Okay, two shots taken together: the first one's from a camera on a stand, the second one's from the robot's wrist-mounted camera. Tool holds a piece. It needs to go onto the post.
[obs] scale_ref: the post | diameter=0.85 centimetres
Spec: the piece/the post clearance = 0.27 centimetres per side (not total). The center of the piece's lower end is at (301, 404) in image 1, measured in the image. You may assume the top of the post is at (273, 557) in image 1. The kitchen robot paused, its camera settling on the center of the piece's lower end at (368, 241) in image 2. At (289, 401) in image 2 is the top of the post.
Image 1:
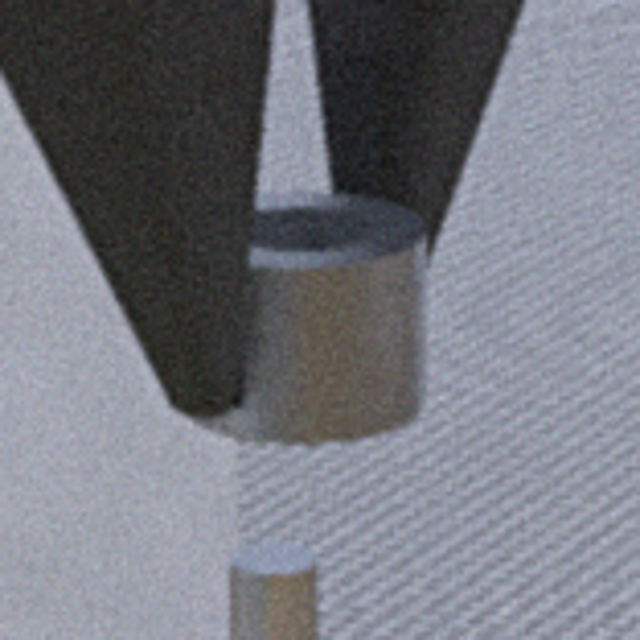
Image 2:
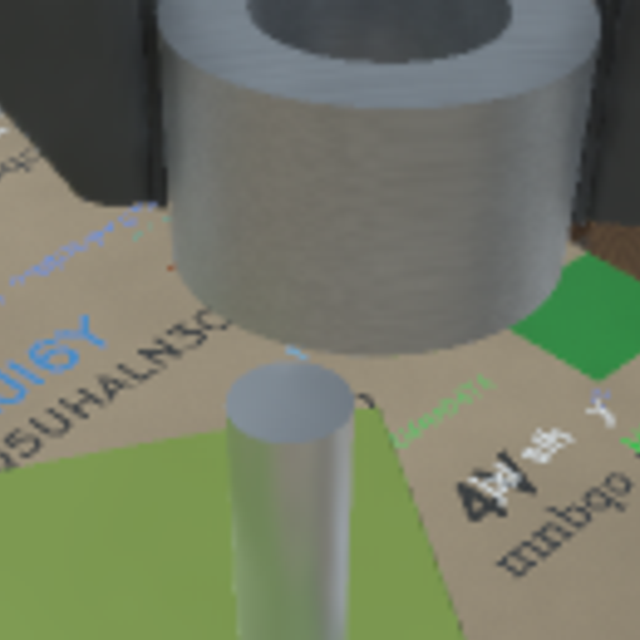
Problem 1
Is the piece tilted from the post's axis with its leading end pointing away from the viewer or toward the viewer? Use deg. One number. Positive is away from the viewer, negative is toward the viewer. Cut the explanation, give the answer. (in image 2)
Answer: 0
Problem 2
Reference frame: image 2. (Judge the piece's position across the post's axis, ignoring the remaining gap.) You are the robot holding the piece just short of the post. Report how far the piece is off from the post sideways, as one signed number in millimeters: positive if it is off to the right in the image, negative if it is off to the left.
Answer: +5 mm
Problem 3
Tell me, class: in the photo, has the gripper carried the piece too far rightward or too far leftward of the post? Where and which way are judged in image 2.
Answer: It has carried it too far rightward.
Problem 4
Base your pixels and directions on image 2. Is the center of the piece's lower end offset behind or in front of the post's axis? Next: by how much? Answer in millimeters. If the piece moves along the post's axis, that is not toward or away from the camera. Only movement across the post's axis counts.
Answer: 0 mm
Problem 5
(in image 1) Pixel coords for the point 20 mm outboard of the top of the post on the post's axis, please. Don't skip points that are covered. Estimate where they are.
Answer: (272, 352)
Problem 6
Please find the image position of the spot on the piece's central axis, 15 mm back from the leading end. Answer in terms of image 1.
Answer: (301, 247)
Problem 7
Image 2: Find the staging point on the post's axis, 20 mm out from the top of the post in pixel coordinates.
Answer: (289, 153)
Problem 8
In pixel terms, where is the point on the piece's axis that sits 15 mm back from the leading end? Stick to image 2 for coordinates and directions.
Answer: (378, 29)
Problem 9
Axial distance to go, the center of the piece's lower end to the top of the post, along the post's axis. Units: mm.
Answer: 14 mm
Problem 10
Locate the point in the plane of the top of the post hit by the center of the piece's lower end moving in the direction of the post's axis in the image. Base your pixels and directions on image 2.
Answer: (361, 404)
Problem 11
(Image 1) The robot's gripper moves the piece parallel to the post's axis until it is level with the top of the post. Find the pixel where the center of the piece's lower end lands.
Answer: (301, 542)
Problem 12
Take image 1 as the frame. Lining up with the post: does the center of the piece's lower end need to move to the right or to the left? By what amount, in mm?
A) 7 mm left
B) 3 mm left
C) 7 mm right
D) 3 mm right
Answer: B
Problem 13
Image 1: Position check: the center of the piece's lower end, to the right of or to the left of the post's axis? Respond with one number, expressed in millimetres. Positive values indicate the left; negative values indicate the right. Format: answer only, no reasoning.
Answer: -3
